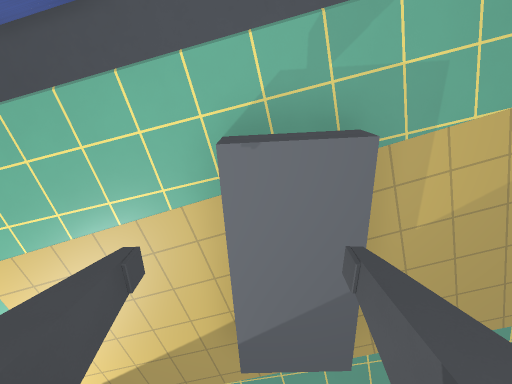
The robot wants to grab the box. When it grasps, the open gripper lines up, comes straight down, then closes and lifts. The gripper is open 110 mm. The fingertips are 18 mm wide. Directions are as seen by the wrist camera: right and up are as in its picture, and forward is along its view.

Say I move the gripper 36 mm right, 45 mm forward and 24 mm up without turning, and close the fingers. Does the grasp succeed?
Yes.

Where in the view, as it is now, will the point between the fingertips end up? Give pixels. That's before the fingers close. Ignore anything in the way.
(295, 209)

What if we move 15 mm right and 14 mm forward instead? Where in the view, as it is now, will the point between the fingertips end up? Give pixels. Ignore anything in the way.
(267, 253)

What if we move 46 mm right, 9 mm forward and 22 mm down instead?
(321, 294)
